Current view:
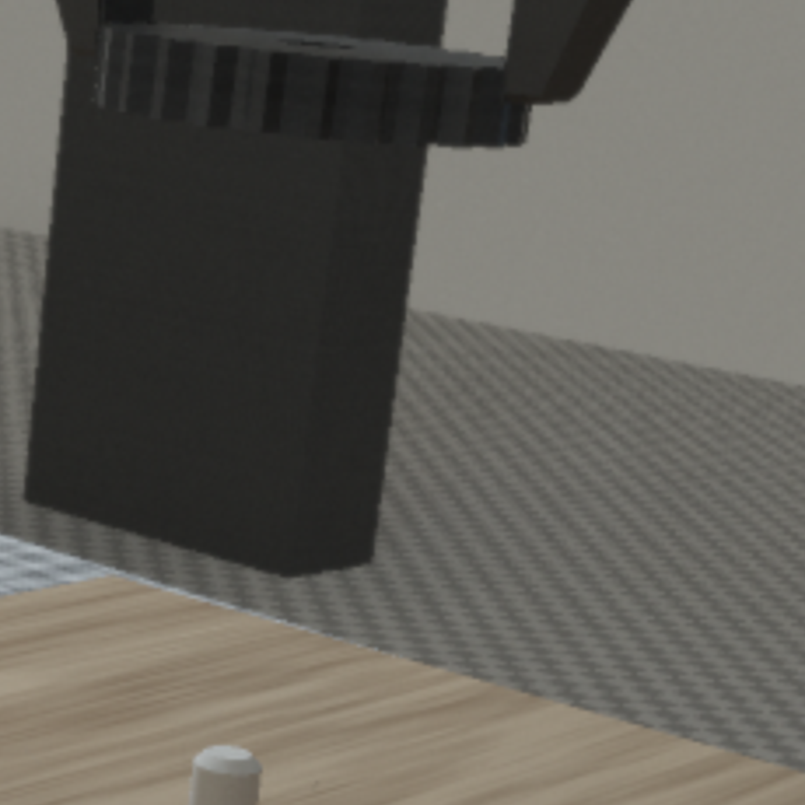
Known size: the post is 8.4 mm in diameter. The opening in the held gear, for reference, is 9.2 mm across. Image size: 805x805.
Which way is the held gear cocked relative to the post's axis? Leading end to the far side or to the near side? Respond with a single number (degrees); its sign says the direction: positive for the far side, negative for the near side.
0.3
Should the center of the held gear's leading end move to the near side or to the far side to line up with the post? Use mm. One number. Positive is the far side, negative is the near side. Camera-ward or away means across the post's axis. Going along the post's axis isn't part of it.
-0.3
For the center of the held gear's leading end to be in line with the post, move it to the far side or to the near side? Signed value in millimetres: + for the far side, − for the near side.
-0.3
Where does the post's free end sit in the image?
(229, 752)
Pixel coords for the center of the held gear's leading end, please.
(307, 121)
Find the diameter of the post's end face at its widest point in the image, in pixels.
45
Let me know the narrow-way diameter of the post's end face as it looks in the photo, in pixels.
13
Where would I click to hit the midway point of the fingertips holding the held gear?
(314, 78)
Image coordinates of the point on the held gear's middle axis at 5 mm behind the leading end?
(313, 76)
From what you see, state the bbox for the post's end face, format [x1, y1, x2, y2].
[206, 745, 251, 759]
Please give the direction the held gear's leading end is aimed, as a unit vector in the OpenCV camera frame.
[-0.08, 0.96, 0.28]
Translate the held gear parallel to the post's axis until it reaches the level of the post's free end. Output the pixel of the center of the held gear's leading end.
(230, 752)
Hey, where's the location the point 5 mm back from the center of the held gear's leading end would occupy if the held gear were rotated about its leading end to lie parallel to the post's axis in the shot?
(312, 76)
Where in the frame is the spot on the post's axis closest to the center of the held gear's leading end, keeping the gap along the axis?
(306, 121)
